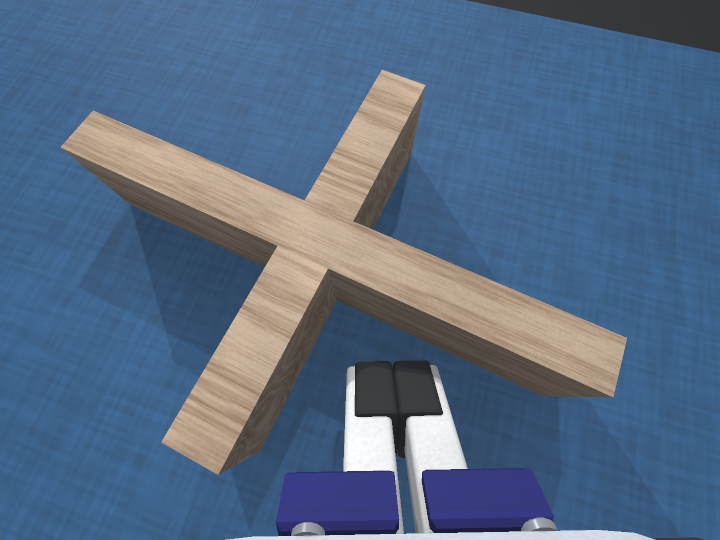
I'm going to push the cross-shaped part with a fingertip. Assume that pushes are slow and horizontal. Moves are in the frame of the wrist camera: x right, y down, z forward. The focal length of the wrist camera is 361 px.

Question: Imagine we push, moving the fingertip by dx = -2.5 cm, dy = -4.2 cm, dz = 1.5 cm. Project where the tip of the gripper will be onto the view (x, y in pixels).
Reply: (312, 240)

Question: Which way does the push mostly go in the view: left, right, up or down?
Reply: up

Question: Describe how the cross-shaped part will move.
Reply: It slides along with almost no turn.

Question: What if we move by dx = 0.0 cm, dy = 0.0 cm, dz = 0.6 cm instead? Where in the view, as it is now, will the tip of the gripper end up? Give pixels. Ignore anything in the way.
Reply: (389, 376)

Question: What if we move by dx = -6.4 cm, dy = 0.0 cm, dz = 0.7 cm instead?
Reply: (183, 375)

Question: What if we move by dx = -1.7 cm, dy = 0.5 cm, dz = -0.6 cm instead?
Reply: (329, 405)
